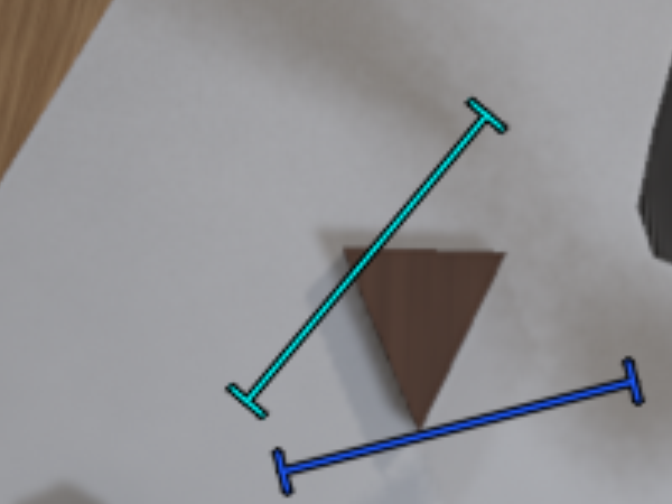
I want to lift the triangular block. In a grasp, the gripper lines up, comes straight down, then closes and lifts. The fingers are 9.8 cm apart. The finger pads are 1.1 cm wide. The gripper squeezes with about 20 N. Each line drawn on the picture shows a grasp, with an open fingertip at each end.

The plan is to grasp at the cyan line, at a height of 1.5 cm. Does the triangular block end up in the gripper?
No
